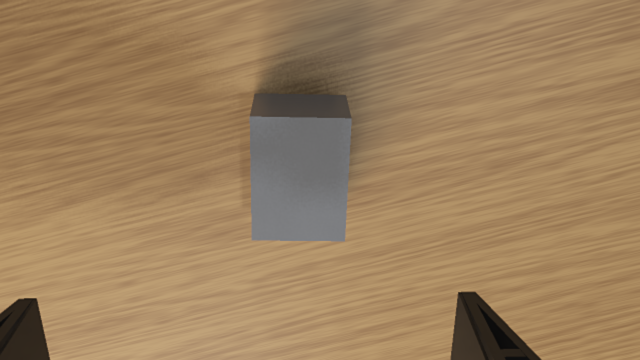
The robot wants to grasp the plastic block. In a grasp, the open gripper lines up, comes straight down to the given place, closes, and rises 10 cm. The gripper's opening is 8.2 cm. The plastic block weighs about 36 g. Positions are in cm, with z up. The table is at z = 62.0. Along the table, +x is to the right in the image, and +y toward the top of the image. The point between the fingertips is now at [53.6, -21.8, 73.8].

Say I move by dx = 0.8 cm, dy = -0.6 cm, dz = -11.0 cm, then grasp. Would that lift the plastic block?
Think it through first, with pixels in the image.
Open fingertips: [182, 154] and [407, 152]
Their height above the table: 0.8 cm
Way in: clear.
The fingers overlap it by 1.8 cm from their tips.
Width at the pads: 3.2 cm
Once gripped, the pads press on it head-on.
Weight: about 36 g
Center of mass: [299, 166], 0.3 cm horizontally from the middle of where it's gripped
The pads can hold that.
Answer: Yes.

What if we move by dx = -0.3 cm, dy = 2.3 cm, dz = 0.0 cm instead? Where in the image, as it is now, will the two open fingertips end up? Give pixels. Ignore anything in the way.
[5, 232] and [448, 226]

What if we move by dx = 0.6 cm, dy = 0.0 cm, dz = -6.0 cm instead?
[142, 199] and [427, 196]
